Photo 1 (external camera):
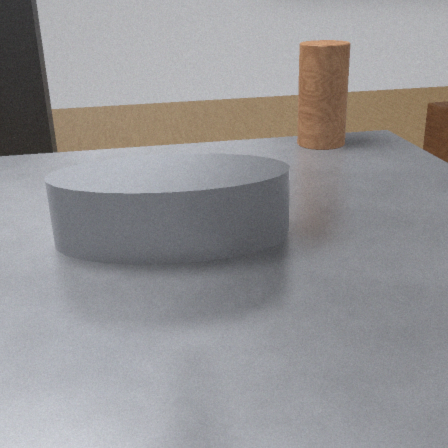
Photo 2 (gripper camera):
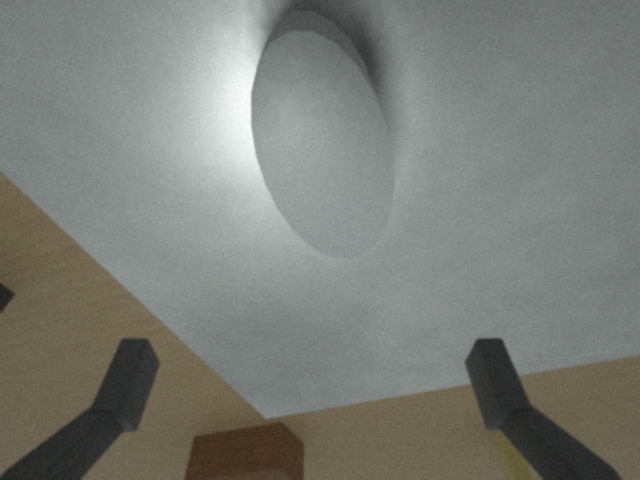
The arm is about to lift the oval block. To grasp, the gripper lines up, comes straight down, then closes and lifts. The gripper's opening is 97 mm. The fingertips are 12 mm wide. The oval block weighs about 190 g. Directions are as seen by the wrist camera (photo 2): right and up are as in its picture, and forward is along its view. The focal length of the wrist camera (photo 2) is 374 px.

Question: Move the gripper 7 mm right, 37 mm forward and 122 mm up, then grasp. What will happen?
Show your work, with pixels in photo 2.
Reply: Open fingertips: (213, 22) and (450, 25)
Their height above the table: 17 mm
Way in: clear.
The fingers overlap it by 19 mm from their tips.
They only catch its edge, so the first finger pushes it aside.
Answer: A finger catches its edge, and pushes it aside.

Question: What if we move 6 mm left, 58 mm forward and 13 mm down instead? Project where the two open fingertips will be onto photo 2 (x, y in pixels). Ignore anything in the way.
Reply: (197, 342) and (406, 342)

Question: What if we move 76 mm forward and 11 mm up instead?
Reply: (220, 284) and (410, 284)

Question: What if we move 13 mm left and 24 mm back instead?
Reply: (60, 379) and (455, 378)

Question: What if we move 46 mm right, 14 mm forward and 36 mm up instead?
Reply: (305, 233) and (584, 234)
